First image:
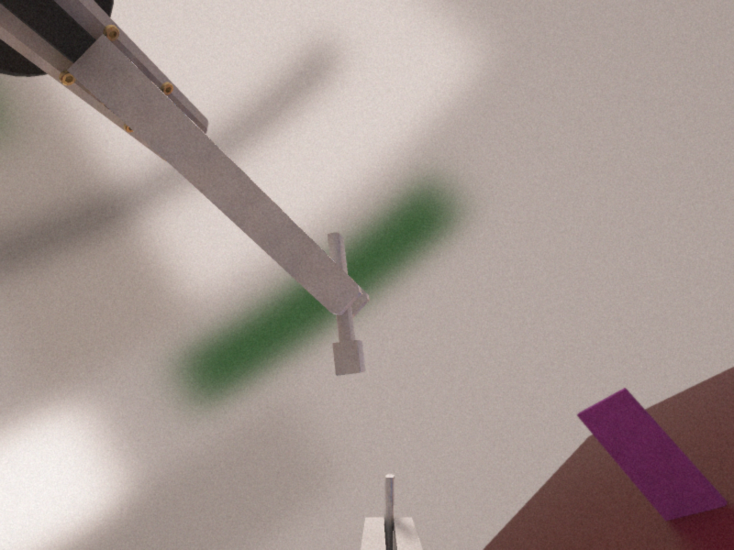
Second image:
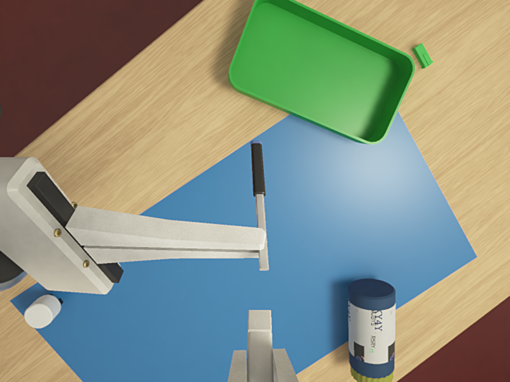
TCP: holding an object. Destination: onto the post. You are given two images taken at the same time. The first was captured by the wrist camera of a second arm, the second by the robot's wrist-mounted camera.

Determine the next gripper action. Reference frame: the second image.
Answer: Swing the object's back end 8.4° to the far side, pivoting on its leading end. Shift the object 3.5 mm right and 11.8 mm to the far side. Then slide it straight on.
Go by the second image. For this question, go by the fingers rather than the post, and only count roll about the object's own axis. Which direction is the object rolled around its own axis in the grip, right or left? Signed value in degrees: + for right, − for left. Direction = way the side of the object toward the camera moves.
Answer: 0.2
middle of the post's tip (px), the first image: (389, 476)
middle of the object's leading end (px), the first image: (351, 373)
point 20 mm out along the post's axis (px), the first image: (391, 405)
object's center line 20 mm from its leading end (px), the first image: (343, 306)
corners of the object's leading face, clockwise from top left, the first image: (335, 375), (342, 374), (366, 371), (360, 372)
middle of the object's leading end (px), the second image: (259, 314)
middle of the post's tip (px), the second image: (264, 269)
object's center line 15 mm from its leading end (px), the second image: (259, 346)
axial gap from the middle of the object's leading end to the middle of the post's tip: 28.9 mm
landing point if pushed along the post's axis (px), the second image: (256, 258)
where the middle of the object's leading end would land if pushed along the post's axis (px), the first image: (347, 476)
